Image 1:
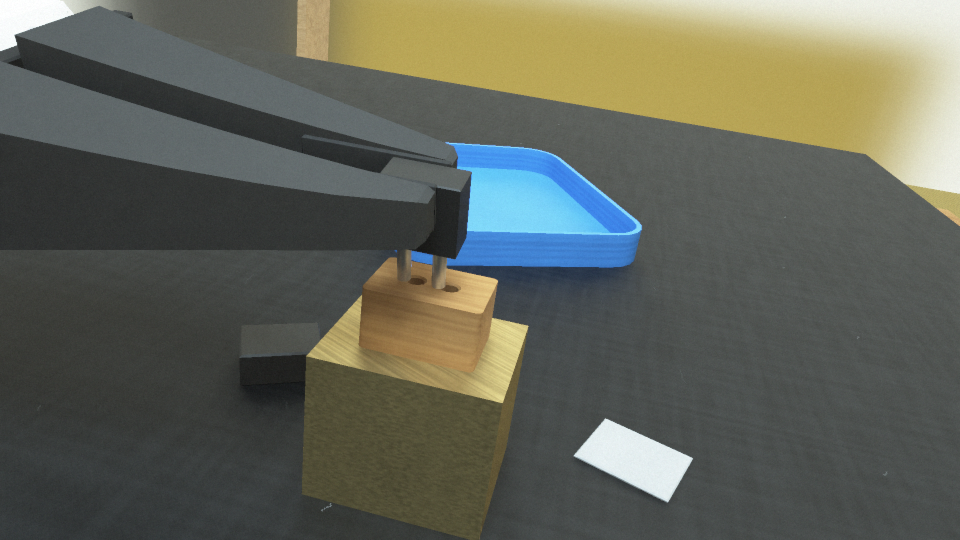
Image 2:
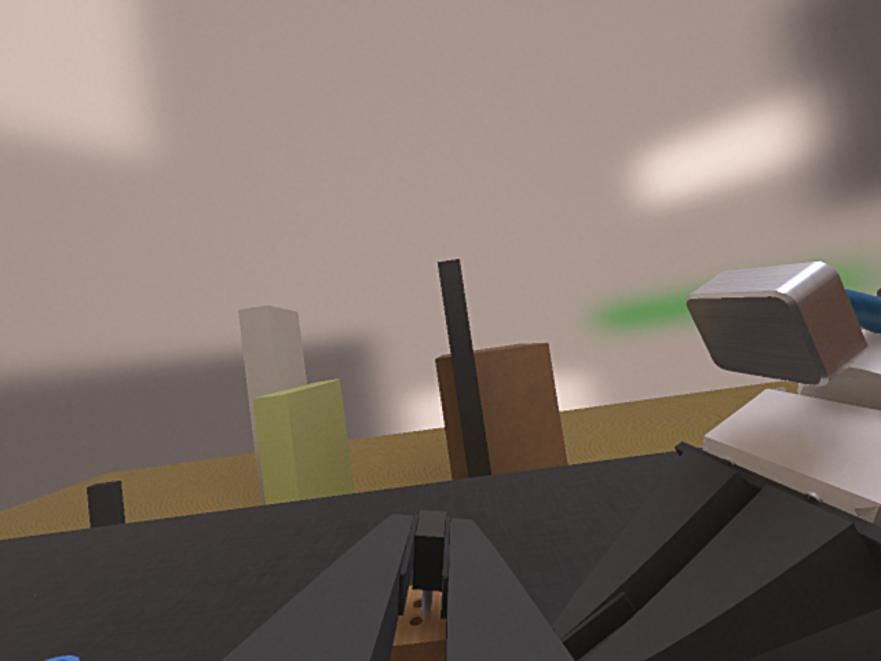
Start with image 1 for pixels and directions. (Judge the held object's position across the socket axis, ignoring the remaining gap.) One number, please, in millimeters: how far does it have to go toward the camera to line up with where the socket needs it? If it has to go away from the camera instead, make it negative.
-2.9 mm
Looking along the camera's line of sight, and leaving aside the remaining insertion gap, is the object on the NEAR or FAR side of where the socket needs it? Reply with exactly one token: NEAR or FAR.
NEAR
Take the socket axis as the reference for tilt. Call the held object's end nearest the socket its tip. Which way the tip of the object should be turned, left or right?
It should be turned to the left.
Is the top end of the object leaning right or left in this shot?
Left.
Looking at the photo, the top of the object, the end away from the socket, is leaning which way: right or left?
left
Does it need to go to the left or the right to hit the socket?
right
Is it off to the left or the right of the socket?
left
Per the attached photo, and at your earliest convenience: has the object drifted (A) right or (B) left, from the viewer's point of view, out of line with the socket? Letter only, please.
B
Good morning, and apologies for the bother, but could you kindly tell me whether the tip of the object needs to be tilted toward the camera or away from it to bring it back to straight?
Toward
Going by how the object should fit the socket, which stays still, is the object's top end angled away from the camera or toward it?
The top end is angled 11 degrees toward the camera.
